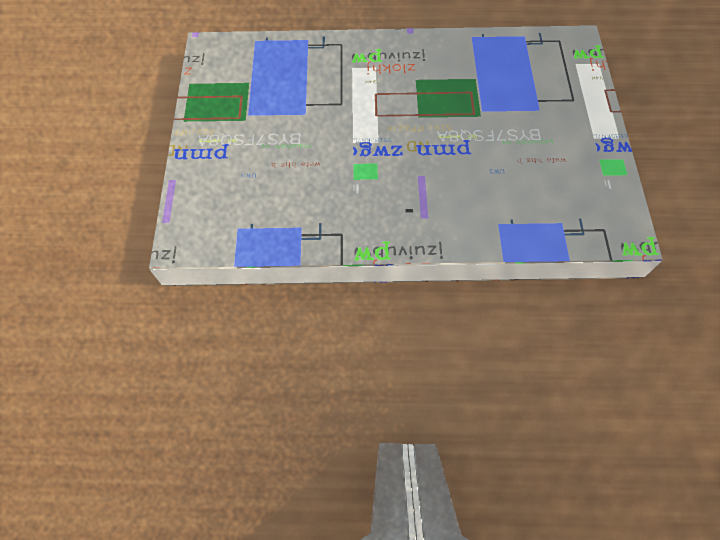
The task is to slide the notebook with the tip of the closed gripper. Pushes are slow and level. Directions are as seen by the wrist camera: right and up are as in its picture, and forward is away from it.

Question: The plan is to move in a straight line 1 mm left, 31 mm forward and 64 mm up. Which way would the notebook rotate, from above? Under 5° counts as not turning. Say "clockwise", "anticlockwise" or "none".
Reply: none

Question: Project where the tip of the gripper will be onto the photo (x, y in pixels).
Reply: (394, 213)
